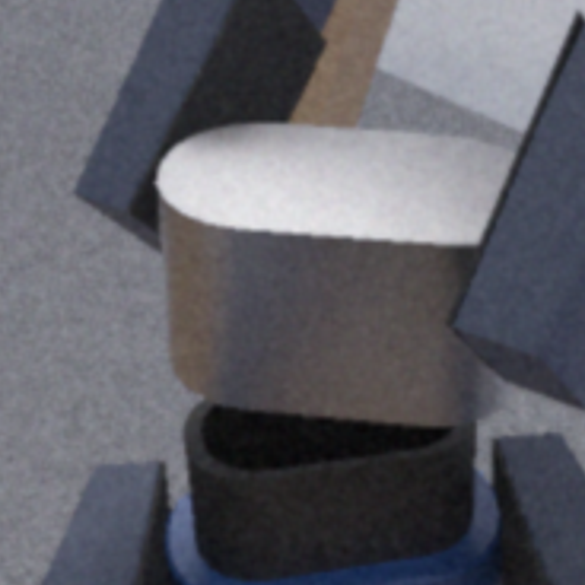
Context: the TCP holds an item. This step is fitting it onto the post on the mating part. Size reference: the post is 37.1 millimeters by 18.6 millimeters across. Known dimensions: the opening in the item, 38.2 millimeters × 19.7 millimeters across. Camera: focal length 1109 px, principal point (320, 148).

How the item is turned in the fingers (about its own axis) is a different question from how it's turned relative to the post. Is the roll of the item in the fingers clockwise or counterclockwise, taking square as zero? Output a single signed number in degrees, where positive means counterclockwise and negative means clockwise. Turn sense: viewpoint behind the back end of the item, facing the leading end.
29.0
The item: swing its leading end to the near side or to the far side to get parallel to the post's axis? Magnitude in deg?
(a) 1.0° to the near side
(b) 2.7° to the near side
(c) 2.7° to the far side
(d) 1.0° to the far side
b
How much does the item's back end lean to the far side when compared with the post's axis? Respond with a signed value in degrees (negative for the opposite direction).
-2.7
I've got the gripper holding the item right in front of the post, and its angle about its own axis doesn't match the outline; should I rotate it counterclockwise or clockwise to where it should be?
Rotate it 16.4° counterclockwise.
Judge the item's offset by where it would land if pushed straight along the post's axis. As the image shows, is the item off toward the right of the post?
Yes
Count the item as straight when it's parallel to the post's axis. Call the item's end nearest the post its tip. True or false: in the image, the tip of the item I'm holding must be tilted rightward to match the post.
True
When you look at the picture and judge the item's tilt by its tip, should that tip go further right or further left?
The tip should go further right.
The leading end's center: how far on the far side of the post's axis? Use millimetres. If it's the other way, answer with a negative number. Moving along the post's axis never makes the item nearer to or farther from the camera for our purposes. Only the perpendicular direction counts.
-1.9
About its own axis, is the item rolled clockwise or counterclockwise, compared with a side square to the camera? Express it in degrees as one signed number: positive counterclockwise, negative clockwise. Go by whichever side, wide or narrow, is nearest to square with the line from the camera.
-4.3
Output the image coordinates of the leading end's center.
(344, 352)
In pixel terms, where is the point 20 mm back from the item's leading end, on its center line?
(350, 209)
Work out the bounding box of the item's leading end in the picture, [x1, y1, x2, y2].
[168, 288, 523, 427]
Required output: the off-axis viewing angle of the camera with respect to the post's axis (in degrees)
51.4°
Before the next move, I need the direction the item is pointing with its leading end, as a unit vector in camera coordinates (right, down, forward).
[-0.02, 0.89, 0.47]
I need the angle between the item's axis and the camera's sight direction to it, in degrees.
51.9°
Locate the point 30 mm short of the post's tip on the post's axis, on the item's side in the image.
(322, 207)
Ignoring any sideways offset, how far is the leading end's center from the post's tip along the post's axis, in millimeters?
11.2 mm
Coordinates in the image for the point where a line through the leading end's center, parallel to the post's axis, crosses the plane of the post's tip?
(347, 426)
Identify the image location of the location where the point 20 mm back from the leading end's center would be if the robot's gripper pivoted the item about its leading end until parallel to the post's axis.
(340, 205)
